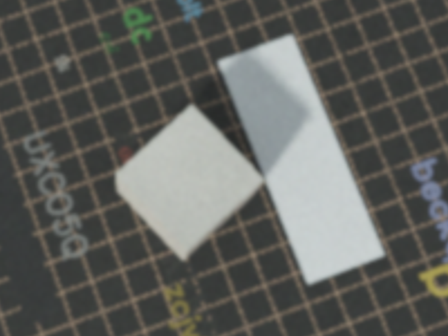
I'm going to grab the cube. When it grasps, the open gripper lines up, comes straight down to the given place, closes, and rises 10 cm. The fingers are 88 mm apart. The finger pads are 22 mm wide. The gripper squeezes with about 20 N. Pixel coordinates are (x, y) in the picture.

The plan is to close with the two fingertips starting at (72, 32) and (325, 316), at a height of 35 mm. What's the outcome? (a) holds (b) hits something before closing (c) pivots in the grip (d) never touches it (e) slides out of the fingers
d
